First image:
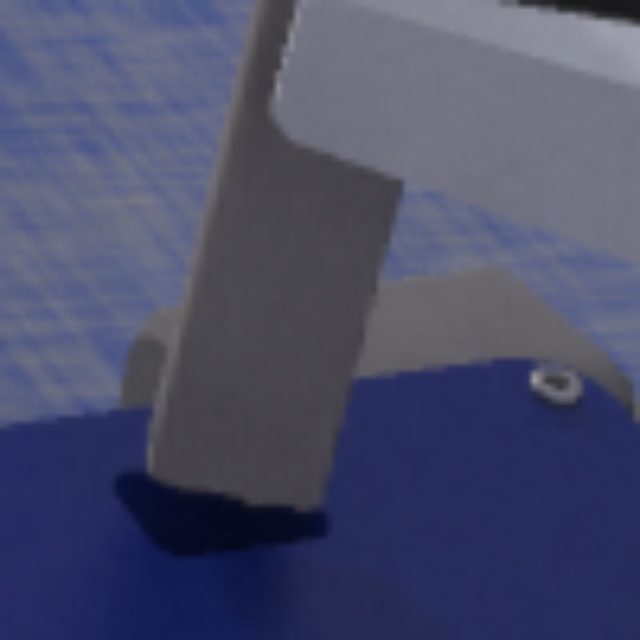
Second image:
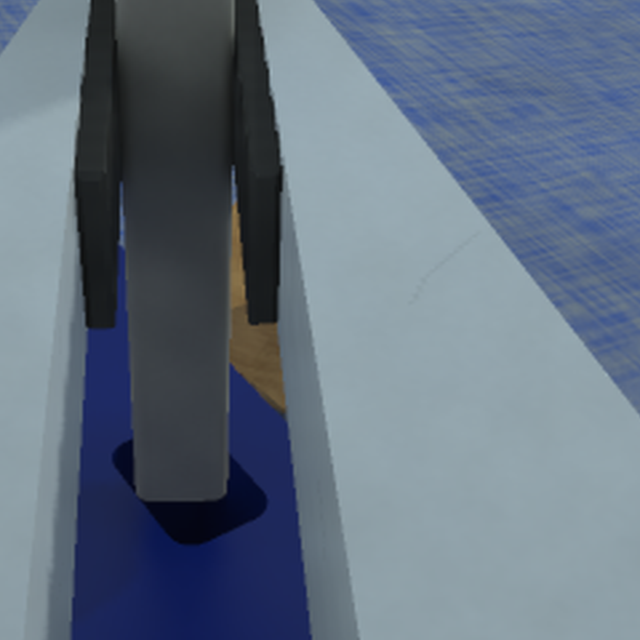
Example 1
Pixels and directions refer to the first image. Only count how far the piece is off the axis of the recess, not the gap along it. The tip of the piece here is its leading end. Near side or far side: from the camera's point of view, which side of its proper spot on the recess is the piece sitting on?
Near side
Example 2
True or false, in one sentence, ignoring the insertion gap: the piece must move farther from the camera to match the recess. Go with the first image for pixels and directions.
True, it must move farther from the camera.
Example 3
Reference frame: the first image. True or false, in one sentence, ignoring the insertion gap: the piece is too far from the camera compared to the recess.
False, it is not too far from the camera.
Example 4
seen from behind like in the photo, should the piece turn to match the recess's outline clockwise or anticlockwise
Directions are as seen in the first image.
anticlockwise
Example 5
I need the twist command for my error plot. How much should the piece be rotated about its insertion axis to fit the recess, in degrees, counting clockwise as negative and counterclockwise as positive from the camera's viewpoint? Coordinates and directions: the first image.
30°
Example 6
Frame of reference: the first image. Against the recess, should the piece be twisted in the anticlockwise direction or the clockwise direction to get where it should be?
anticlockwise
